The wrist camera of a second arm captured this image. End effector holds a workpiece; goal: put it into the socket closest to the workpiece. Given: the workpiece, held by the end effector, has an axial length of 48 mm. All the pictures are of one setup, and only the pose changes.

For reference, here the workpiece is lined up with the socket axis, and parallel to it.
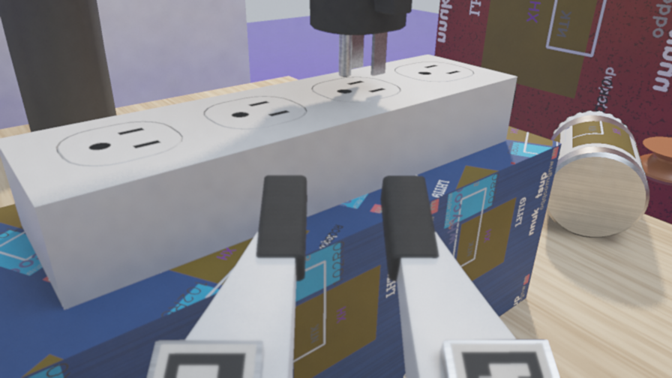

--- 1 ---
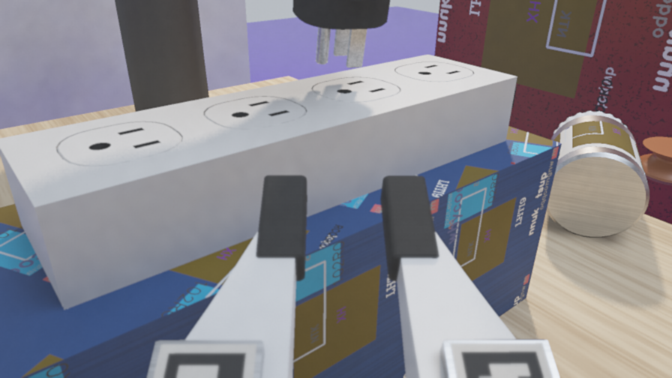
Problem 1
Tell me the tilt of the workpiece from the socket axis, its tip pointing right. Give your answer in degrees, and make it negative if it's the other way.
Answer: -5
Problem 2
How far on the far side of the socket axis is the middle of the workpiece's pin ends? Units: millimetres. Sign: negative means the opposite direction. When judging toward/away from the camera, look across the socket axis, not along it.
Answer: 8
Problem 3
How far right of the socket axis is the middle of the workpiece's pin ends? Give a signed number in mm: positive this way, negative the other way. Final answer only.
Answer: -8
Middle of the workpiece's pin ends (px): [335, 61]
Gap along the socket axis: 8 mm

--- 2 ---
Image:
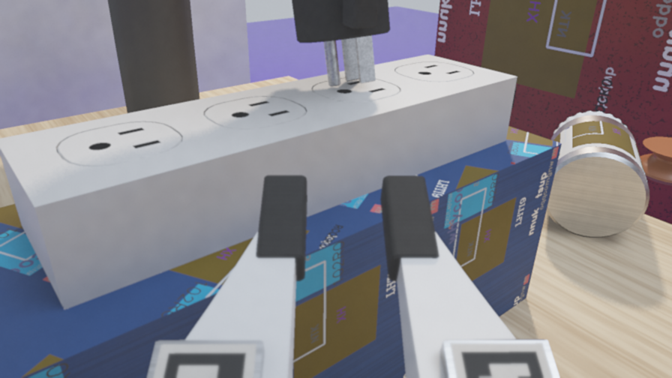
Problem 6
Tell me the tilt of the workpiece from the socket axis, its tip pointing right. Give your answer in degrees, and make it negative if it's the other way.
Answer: 8
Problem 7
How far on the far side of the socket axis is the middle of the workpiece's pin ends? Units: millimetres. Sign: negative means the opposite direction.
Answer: 3
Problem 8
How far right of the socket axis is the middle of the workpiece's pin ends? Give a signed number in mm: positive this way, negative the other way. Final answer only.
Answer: -3
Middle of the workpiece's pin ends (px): [348, 83]
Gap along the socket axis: 1 mm
